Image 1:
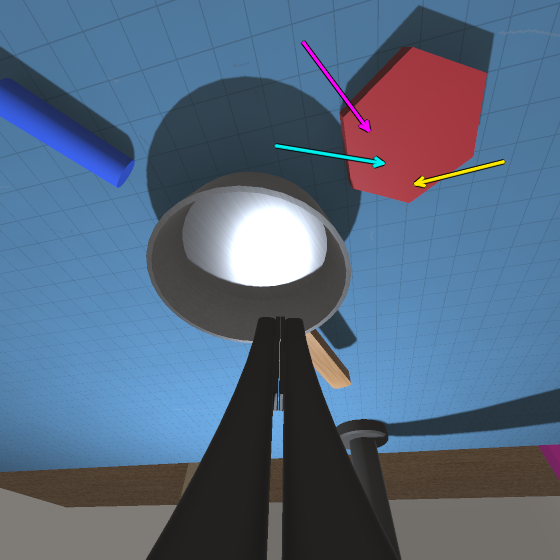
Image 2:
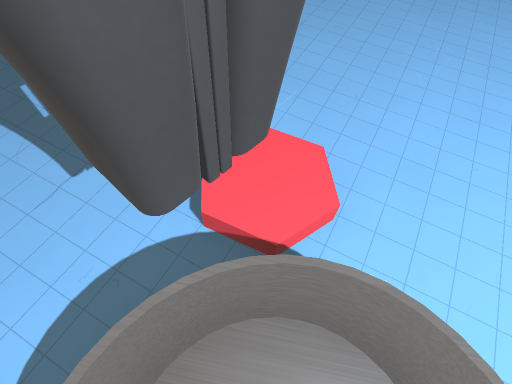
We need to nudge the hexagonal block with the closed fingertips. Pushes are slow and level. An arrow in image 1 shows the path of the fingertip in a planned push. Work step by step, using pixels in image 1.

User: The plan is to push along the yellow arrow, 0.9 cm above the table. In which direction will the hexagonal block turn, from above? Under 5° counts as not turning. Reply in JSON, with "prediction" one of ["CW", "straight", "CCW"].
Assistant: Center of mass: (406, 134)
Path: (503, 161) to (415, 183)
Looking along the push, its line passes 3.3 cm left of the center of mass.
Pushing on the left turns it clockwise.
Answer: {"prediction": "CW"}
